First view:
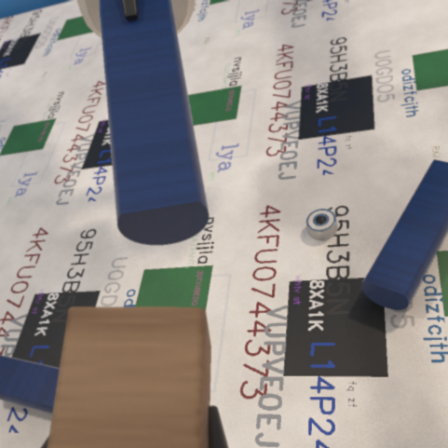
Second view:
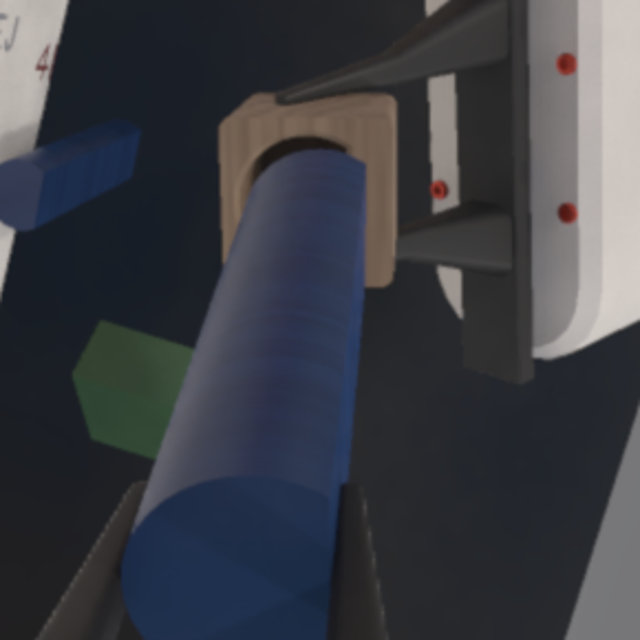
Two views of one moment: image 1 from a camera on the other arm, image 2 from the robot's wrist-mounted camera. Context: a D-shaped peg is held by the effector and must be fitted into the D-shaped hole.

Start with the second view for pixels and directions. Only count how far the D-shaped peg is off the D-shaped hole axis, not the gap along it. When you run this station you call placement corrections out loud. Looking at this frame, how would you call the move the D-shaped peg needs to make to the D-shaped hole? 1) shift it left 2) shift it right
1
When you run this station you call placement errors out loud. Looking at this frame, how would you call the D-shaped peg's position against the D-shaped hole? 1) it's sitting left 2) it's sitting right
2
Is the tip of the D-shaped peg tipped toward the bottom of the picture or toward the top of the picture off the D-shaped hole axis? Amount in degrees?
10° up
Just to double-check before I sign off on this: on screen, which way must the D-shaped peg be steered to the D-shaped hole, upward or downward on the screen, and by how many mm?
Downward, 3.1 mm
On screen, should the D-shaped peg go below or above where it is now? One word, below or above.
below
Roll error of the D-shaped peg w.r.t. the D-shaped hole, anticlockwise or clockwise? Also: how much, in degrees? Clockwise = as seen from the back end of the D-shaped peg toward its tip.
1° clockwise
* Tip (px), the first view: (163, 221)
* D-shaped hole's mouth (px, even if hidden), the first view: (146, 330)
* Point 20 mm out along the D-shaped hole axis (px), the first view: (152, 259)
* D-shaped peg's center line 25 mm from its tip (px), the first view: (154, 148)
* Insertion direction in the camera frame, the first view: [-0.02, 0.90, -0.43]
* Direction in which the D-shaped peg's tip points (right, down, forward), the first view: [0.15, 0.89, -0.43]
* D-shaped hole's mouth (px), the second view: (307, 203)
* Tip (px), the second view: (321, 222)
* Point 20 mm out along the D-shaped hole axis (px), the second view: (296, 228)
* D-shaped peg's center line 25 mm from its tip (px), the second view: (308, 292)
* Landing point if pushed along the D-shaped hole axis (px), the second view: (333, 187)
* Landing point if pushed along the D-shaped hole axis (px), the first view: (156, 323)
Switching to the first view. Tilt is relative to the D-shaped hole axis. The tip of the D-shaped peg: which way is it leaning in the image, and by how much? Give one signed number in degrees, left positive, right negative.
-10°
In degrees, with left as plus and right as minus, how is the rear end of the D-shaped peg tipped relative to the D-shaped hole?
+10°
